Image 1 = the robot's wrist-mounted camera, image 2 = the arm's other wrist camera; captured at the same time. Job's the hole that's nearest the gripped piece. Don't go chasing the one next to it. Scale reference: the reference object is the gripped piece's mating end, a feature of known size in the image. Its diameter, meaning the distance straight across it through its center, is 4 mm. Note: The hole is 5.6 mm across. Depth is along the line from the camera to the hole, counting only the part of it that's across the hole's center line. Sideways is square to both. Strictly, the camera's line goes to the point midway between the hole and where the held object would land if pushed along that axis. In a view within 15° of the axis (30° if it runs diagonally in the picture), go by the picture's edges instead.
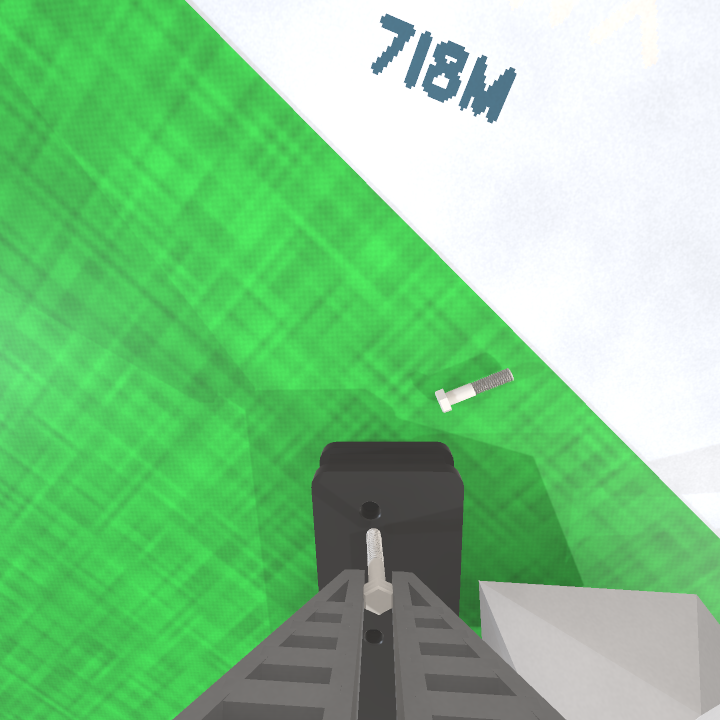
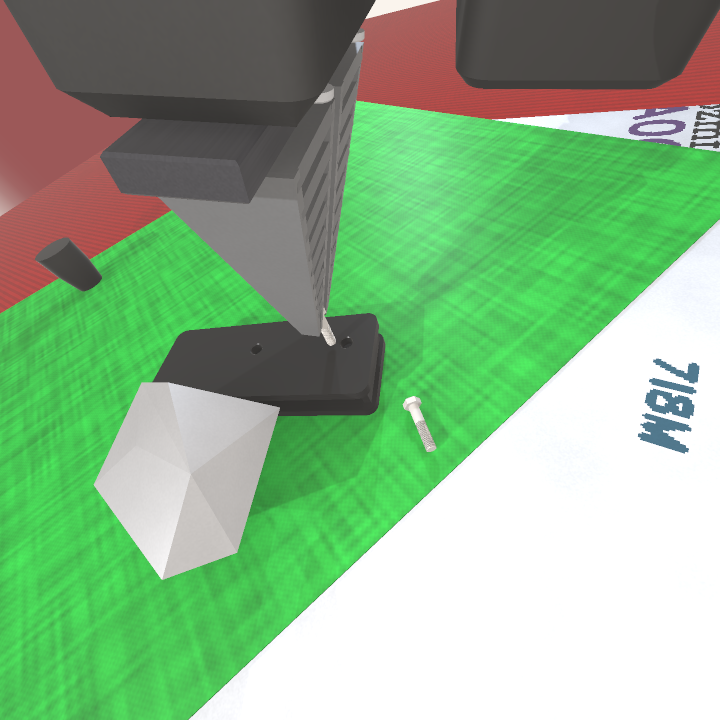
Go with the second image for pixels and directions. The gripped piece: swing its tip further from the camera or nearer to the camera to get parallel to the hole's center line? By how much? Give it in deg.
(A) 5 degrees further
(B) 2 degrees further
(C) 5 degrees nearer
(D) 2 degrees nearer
C
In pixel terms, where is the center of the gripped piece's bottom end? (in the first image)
(373, 534)
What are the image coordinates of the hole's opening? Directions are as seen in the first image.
(370, 511)
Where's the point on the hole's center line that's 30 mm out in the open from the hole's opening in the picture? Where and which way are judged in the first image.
(365, 613)
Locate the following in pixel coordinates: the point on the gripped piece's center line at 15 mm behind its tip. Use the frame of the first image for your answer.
(376, 577)
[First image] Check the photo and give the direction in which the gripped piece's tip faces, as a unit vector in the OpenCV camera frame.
[-0.01, -0.17, 0.99]
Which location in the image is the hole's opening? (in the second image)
(346, 342)
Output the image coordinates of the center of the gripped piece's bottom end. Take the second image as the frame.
(331, 341)
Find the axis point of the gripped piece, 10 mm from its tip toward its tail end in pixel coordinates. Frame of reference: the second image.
(324, 327)
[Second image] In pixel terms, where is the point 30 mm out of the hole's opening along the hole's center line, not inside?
(321, 289)
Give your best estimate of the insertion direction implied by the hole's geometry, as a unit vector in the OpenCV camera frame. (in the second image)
[0.27, 0.59, 0.76]
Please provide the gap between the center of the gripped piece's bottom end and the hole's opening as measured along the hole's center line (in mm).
2.0
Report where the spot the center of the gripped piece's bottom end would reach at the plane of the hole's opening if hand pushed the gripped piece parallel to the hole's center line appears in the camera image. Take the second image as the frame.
(333, 344)
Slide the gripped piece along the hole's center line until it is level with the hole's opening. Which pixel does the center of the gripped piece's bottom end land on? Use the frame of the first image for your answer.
(373, 529)
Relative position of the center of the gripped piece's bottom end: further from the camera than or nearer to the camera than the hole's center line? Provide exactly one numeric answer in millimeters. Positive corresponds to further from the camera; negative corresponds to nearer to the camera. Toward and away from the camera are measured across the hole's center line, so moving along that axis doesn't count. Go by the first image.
5.6
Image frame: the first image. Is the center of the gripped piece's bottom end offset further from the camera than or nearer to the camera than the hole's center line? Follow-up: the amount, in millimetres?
5.6 mm further
